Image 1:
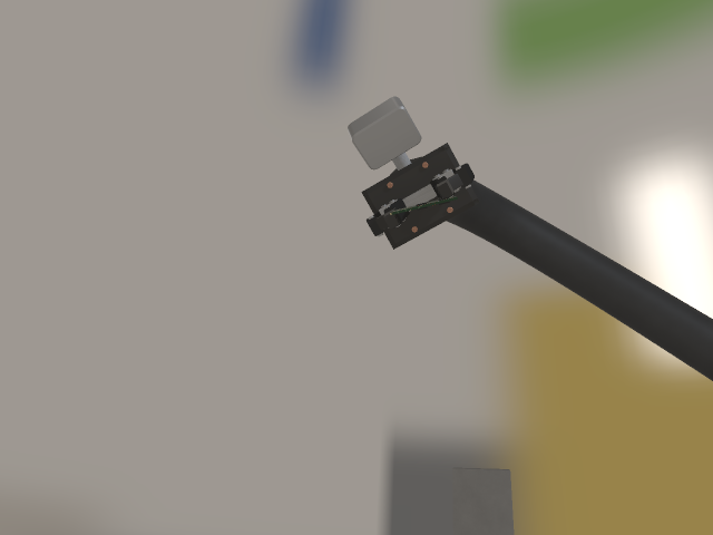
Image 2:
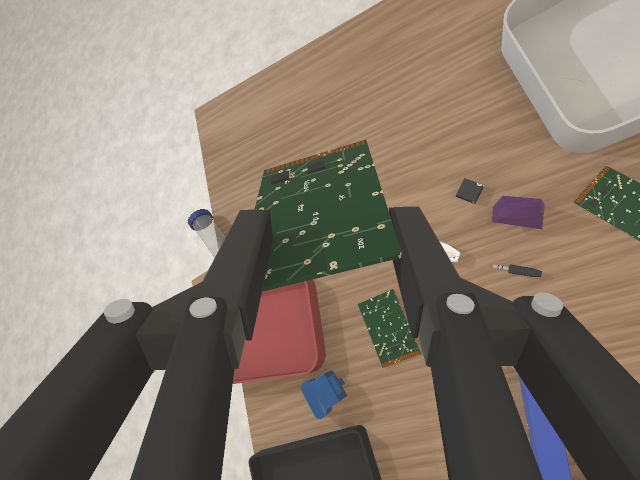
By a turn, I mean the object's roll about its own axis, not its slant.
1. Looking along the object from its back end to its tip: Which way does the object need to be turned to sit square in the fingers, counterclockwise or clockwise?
Clockwise
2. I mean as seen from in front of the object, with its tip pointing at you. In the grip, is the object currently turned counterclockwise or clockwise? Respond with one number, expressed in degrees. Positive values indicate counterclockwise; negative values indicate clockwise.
-16
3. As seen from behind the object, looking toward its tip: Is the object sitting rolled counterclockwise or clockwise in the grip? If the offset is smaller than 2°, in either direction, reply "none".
Counterclockwise
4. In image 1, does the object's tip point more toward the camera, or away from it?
Toward
